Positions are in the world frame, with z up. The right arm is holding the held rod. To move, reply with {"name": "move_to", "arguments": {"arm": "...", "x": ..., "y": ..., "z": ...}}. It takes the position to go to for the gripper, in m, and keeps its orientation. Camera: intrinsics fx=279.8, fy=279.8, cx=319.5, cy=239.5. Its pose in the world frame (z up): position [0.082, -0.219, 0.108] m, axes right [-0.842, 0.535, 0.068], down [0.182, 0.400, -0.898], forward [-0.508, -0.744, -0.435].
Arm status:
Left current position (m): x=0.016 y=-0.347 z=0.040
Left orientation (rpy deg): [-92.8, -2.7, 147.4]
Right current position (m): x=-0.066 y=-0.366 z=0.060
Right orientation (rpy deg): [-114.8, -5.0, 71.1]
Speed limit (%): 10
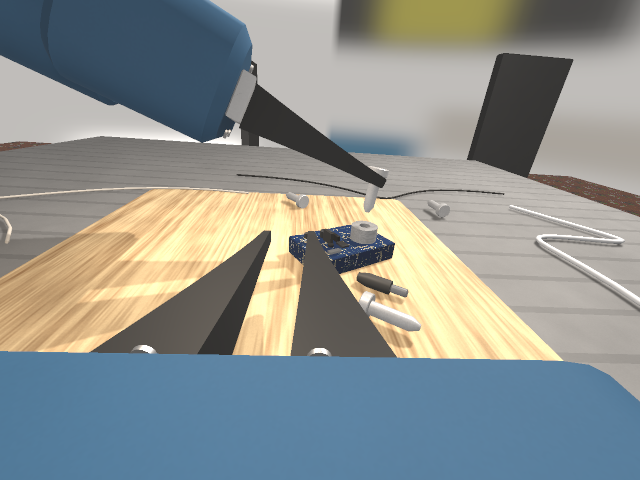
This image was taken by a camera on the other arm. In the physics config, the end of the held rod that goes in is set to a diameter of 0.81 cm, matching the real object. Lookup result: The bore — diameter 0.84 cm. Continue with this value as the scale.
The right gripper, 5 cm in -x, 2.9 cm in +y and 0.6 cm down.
{"name": "move_to", "arguments": {"arm": "right", "x": -0.116, "y": -0.337, "z": 0.054}}
